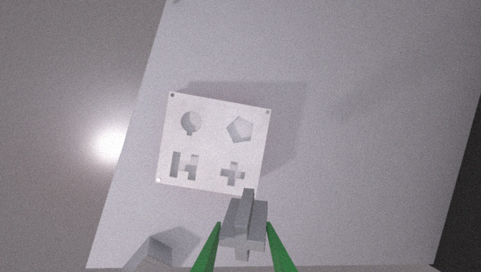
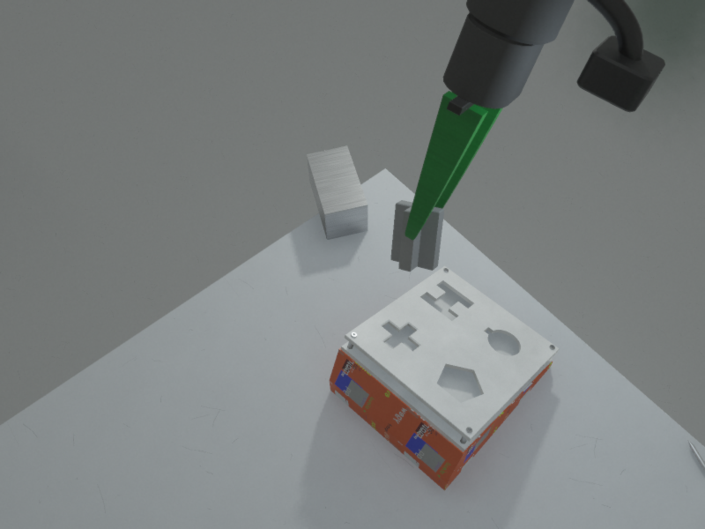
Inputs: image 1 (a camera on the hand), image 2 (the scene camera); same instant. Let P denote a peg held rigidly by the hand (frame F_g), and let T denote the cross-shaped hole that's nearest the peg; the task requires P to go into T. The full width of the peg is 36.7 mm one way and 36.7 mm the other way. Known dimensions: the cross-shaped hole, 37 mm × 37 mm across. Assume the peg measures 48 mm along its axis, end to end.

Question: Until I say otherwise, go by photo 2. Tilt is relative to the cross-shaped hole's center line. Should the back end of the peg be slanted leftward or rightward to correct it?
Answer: It should be slanted rightward.
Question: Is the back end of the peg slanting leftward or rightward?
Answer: It slants leftward.
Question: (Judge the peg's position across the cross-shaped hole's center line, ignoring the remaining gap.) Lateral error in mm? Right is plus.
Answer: -11.1 mm
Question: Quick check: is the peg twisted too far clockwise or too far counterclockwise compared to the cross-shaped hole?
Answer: counterclockwise
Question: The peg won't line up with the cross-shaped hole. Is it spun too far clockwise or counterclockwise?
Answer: It's spun 10° too far counterclockwise.
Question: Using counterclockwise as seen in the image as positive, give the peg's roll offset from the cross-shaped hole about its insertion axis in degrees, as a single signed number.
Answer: 10
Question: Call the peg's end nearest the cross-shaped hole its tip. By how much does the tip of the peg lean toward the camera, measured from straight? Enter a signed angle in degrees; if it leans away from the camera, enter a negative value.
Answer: 17°
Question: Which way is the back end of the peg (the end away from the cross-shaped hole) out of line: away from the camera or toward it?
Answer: Away from the camera
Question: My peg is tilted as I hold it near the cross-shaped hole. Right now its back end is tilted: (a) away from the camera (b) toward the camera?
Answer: a
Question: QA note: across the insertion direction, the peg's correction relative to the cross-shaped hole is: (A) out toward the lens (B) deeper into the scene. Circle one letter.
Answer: B
